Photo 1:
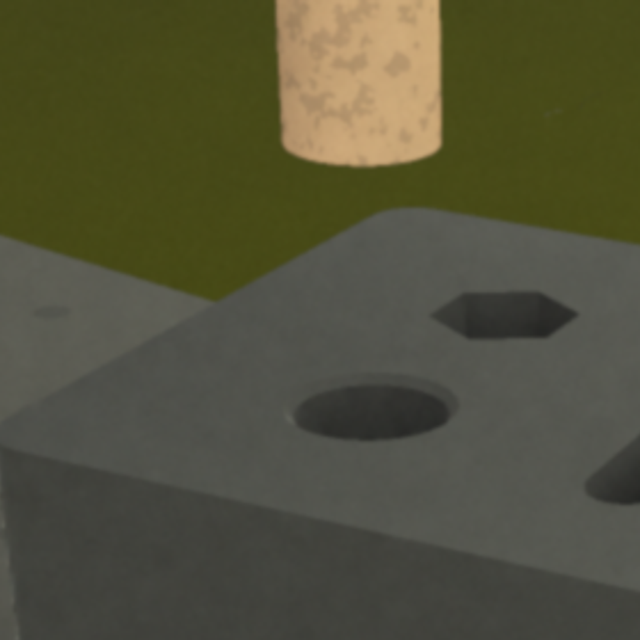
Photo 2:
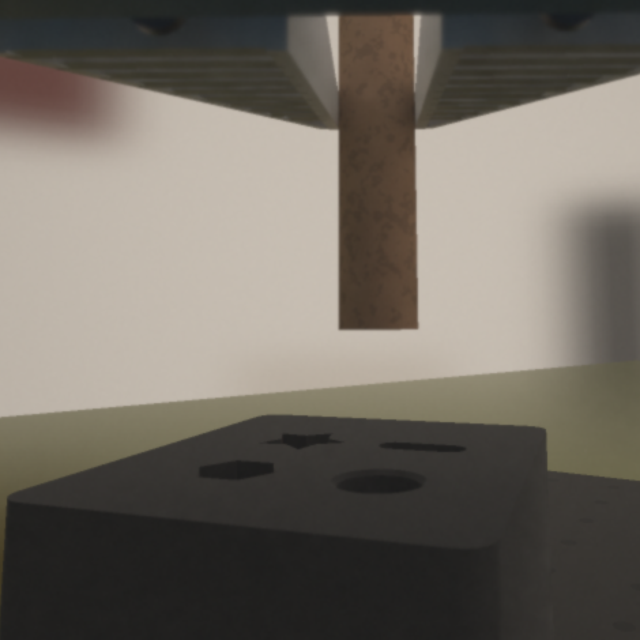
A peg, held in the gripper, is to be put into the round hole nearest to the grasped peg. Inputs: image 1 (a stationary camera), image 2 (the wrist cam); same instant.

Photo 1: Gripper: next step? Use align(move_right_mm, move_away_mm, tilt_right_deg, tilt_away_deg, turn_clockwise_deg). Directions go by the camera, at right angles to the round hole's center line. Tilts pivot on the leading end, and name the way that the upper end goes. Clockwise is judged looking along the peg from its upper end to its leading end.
align(-0.1, 0.1, 0, 0, 0)
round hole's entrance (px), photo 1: [371, 405]
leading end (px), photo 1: [362, 141]
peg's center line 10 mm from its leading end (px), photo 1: [358, 28]
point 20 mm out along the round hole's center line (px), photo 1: [363, 199]
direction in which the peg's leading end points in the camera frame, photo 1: [-0.04, 0.87, 0.49]
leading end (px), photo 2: [378, 329]
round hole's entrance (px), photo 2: [378, 480]
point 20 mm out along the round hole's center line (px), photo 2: [378, 360]
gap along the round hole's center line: 25.3 mm
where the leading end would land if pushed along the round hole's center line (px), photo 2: [379, 480]
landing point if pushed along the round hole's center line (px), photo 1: [372, 405]
